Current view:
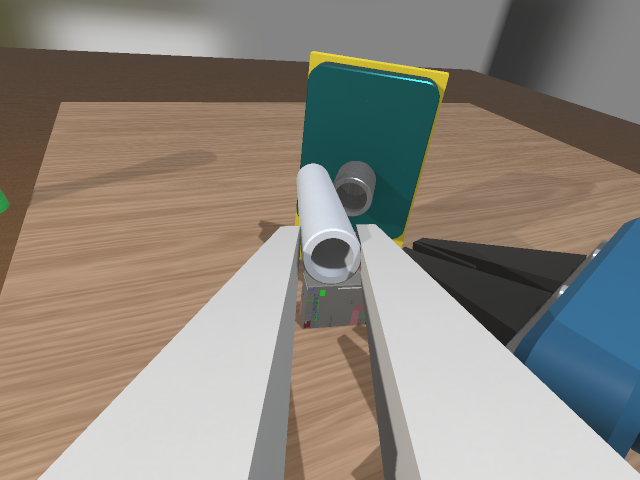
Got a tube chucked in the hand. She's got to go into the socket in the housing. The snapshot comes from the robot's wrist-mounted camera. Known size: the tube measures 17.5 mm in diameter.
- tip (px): [313, 180]
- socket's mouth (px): [350, 197]
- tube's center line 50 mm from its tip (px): [319, 206]
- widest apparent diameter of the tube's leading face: 33 px
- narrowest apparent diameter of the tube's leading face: 32 px
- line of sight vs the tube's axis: 13°
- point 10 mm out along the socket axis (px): [348, 205]
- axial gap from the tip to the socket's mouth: 0.0111 m
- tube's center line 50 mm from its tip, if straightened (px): [287, 227]
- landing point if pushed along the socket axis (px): [317, 172]
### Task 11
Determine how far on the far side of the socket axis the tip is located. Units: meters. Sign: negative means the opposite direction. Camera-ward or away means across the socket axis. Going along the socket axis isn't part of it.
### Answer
-0.0067
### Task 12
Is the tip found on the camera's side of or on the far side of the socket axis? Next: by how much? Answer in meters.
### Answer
camera's side, 0.0067 m
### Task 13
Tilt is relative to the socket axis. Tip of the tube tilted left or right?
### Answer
Left
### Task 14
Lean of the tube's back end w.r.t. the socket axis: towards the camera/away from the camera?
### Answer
towards
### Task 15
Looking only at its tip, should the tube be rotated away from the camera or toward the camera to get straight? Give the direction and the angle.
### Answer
Toward the camera, 16°
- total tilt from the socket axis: 19°
